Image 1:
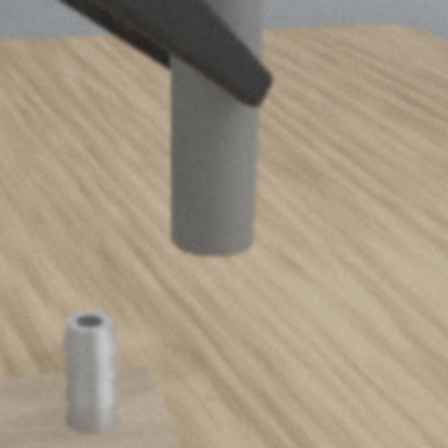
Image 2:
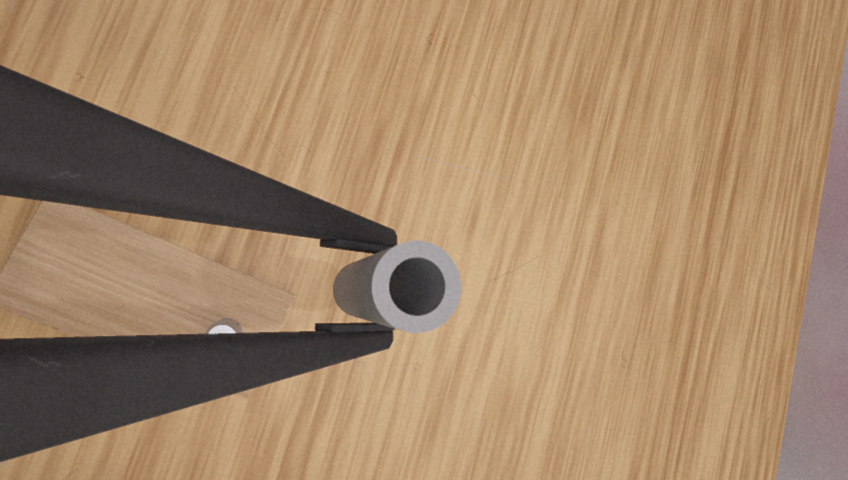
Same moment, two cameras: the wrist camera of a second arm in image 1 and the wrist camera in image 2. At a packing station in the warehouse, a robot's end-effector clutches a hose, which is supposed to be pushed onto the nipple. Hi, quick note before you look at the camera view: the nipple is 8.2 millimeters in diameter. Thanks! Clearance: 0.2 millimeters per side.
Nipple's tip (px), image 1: (89, 321)
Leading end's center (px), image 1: (212, 241)
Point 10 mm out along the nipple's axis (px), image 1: (86, 253)
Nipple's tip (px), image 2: (221, 339)
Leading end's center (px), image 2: (360, 289)
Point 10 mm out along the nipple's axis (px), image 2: (218, 343)
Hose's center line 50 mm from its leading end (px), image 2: (411, 286)
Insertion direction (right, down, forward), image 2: [-0.29, 0.09, 0.95]
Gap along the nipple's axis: 1.2 mm
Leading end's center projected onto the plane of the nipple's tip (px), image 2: (360, 289)
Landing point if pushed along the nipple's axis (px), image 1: (212, 248)

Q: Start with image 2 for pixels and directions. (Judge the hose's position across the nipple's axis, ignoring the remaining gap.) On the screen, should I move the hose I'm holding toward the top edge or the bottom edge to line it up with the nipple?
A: bottom

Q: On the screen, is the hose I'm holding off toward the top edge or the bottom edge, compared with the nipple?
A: top

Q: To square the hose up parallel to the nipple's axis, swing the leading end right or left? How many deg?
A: Left, 1 degree

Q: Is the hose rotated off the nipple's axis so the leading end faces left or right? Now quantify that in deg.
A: Right, 1 degree
